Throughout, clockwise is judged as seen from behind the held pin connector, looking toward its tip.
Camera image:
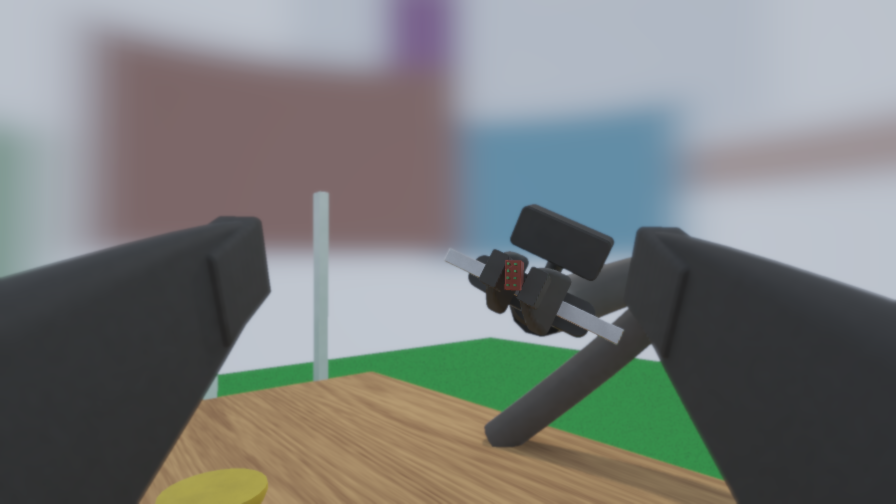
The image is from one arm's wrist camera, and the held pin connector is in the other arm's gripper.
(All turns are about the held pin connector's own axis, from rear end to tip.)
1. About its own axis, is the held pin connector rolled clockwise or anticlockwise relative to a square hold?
Clockwise
